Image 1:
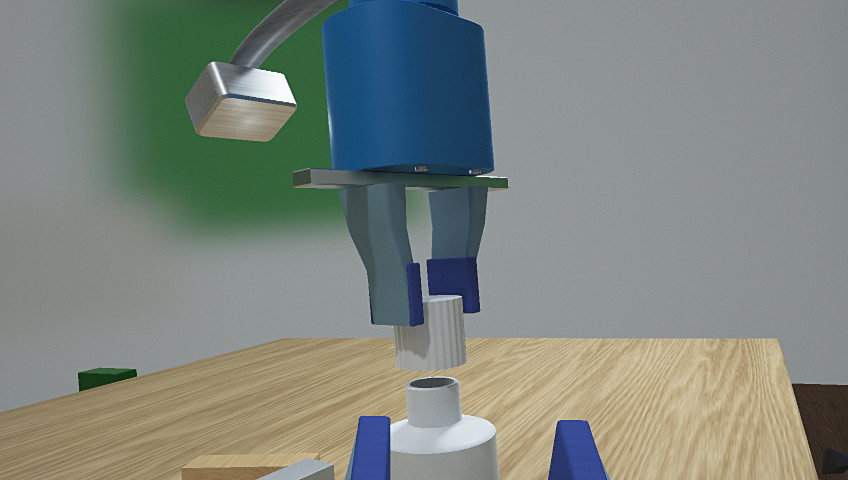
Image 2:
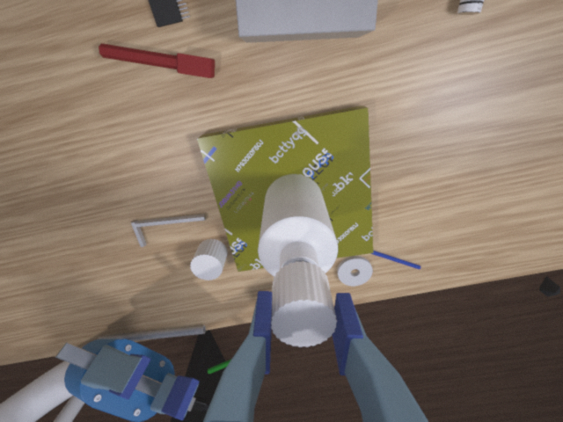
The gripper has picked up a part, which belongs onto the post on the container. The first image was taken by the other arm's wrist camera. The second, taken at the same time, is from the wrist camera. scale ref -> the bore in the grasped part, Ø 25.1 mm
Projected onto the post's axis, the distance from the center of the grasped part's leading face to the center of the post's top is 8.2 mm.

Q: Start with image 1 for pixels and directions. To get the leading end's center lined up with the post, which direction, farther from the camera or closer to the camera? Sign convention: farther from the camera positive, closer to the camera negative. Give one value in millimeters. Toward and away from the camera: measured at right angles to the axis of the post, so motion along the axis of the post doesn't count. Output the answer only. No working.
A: 0.4
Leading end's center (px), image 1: [431, 363]
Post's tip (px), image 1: [431, 382]
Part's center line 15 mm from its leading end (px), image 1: [428, 328]
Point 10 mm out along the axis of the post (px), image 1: [430, 359]
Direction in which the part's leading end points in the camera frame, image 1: [0.08, 1.00, -0.01]
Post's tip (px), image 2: [299, 273]
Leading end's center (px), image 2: [300, 283]
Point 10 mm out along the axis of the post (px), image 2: [300, 285]
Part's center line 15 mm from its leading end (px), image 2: [302, 304]
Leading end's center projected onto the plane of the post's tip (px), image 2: [299, 274]
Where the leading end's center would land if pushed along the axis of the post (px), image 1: [432, 382]

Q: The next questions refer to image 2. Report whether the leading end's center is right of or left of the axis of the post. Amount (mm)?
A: 0.1 mm left
